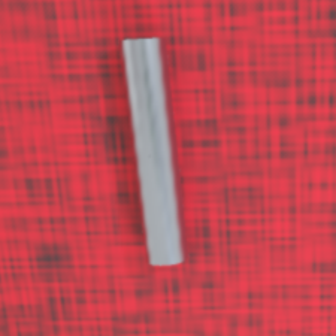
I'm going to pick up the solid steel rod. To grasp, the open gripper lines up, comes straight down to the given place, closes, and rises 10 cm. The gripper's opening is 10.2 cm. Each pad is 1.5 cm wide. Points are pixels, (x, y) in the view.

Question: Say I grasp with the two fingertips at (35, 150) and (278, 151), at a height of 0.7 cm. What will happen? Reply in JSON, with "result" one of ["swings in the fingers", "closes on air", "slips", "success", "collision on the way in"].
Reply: {"result": "success"}
